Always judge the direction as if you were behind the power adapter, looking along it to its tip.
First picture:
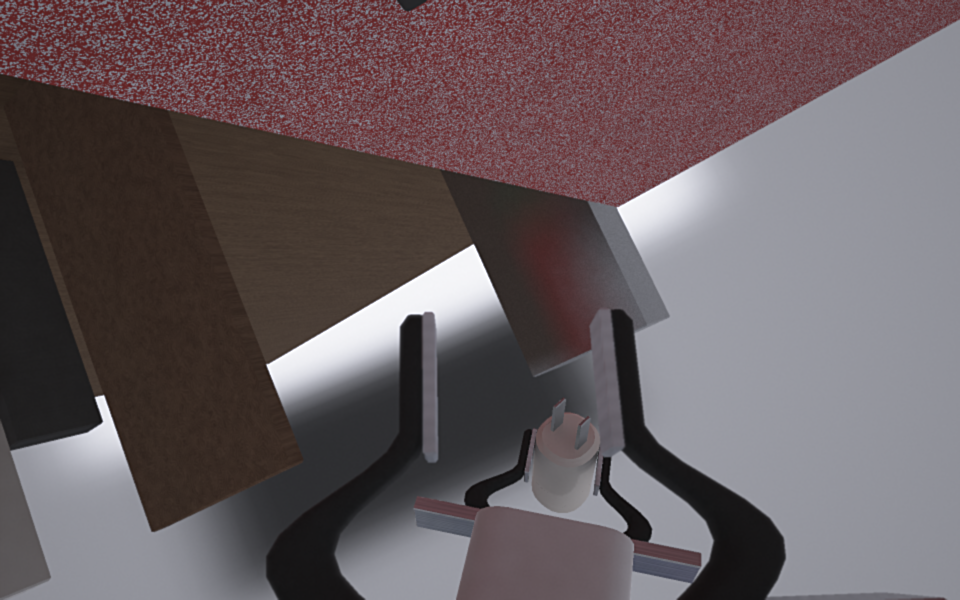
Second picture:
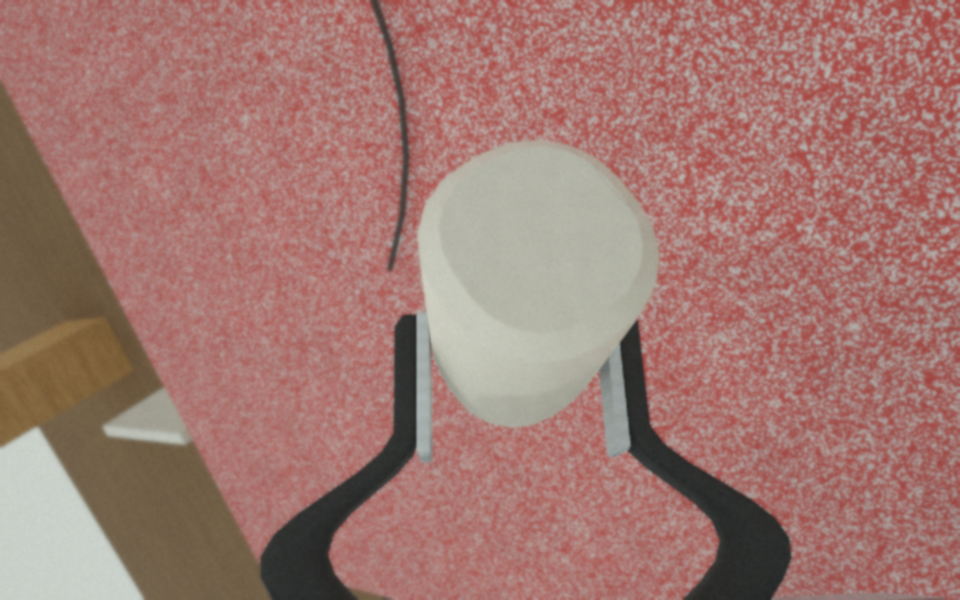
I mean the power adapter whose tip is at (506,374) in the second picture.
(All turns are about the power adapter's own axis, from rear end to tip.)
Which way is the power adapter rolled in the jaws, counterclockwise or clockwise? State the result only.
counterclockwise
